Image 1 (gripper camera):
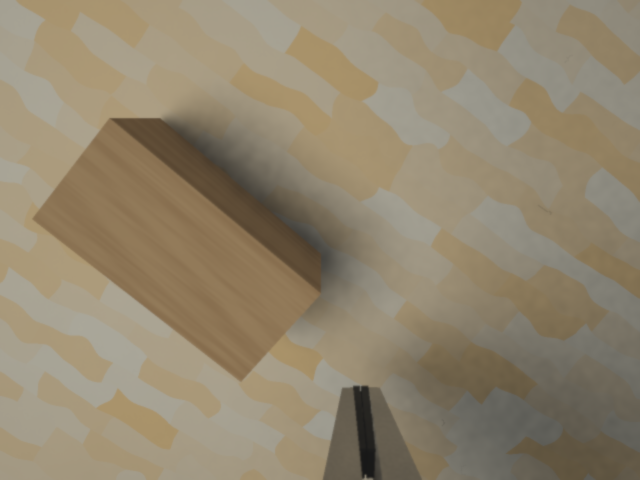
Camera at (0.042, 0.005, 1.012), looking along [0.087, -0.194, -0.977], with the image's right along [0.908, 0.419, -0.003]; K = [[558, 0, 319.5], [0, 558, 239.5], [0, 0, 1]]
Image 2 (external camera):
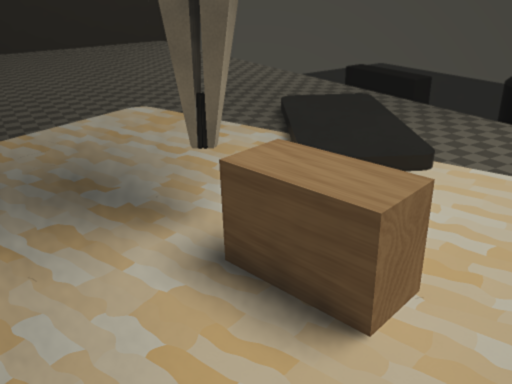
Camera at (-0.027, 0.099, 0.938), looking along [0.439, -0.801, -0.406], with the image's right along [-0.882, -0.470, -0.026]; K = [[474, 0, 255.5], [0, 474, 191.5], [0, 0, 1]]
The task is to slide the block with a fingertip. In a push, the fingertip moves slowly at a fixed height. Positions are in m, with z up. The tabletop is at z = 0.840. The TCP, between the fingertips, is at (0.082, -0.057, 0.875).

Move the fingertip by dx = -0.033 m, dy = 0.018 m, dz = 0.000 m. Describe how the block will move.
It slides, and turns counterclockwise by about 10° (seen from above).
